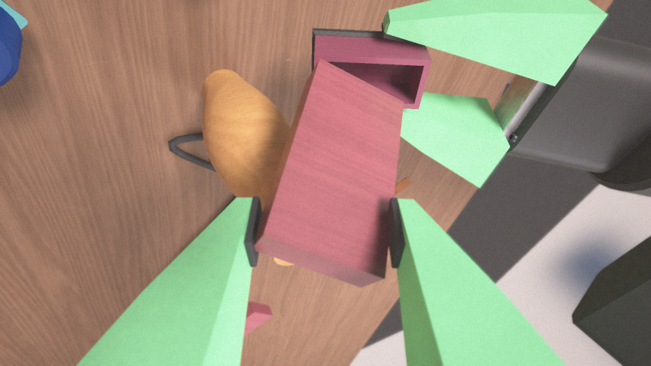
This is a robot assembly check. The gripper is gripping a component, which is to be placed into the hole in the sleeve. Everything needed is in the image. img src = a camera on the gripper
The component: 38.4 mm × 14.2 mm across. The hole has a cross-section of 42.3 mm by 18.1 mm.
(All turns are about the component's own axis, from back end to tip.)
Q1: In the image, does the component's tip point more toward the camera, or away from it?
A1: Away
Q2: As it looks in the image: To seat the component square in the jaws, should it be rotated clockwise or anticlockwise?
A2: Anticlockwise
